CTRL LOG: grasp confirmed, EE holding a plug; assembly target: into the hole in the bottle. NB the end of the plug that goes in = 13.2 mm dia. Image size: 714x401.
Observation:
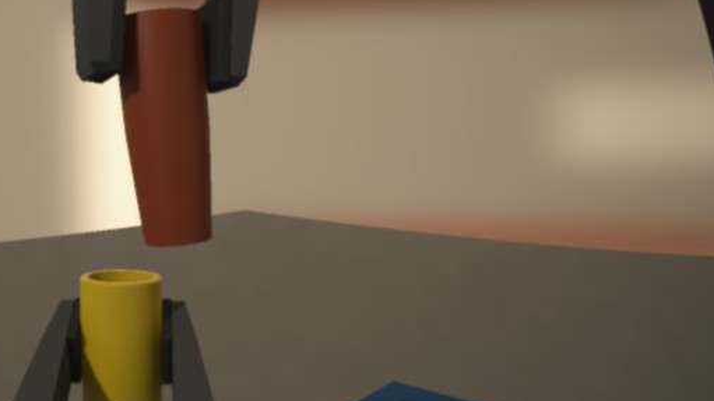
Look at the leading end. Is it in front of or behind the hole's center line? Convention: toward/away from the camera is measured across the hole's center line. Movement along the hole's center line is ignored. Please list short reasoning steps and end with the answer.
Leading end at (178, 240), hole at (121, 276)
Gap along the axis ≈ 10.8 mm
Pushed straight in, it lands at (178, 308)
Its miss has a component of 31.3 px toward the viewer
Scale that way ≈ 1.1 px/mm
Offset = 31.3 / 1.1 = 28.5 mm
=> in front
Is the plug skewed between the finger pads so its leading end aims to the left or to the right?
right
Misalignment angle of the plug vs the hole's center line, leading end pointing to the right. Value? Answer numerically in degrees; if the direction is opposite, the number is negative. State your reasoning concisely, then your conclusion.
Leading end at (178, 240)
30 mm back along its center line: (159, 48)
If it were straight, that would be at (178, 48)
The difference has a component of 19.2 px to the left
At about 6.38 px/mm, that's 19.2 / 6.38 = 3.0 mm
Its rear end leans asin(3.0 / 30) = 6° that way, so its leading end points to the right
=> 6
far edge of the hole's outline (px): (122, 270)
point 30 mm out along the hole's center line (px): (121, 127)
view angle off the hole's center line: 80°
